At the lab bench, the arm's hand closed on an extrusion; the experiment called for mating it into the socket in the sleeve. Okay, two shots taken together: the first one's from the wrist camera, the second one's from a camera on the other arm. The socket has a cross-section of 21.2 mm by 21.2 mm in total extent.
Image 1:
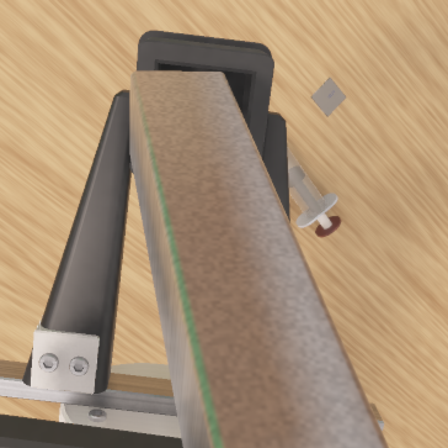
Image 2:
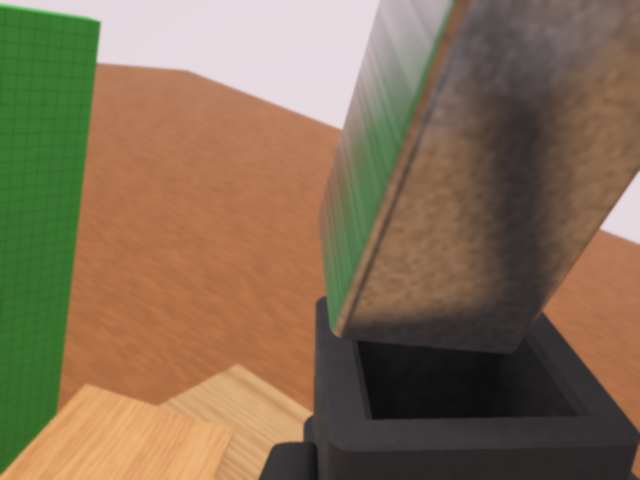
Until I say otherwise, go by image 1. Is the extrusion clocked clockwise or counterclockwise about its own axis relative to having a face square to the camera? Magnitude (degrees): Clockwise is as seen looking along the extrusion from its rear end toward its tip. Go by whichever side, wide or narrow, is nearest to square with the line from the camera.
clockwise, 18°
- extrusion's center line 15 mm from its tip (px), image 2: (459, 165)
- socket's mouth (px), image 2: (451, 353)
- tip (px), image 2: (409, 275)
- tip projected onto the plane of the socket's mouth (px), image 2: (403, 349)
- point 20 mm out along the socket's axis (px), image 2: (470, 190)
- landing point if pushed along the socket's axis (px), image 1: (177, 110)
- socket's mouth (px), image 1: (200, 117)
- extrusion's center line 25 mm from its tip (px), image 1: (194, 177)
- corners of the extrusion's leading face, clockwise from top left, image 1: (130, 70), (226, 71), (217, 156), (129, 157)
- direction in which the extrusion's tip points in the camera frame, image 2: [-0.22, 0.74, 0.64]

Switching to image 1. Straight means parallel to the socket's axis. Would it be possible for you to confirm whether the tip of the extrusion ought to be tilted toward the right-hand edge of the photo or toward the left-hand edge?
It ought to be tilted toward the right-hand edge.

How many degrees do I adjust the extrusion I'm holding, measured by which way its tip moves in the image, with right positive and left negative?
9°
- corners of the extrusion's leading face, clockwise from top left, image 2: (316, 208), (469, 228), (519, 355), (330, 337)

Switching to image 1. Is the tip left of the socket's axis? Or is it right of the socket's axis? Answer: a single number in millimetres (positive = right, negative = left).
-5.3

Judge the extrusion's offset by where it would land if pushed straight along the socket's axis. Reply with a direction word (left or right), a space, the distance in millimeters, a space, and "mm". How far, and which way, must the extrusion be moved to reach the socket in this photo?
right 5.3 mm

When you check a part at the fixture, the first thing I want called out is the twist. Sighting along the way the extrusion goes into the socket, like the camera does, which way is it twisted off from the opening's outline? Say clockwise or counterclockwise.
counterclockwise

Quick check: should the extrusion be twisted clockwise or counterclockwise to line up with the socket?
clockwise
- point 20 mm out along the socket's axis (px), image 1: (201, 130)
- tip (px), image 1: (176, 115)

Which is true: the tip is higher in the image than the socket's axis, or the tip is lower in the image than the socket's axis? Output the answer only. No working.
higher

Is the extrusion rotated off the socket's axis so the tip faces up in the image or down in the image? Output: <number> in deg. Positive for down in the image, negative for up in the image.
-20

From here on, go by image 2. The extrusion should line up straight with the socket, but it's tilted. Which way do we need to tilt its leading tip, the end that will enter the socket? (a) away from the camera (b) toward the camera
b

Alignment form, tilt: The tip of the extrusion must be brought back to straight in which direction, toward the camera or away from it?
The tip must be brought back 15° toward the camera.

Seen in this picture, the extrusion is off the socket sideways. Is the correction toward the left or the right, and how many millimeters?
Toward the right, 5.5 mm

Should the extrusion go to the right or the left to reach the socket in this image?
The right

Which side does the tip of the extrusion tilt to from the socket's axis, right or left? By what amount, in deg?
left, 15°

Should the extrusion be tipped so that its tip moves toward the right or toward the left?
Its tip should move toward the right.
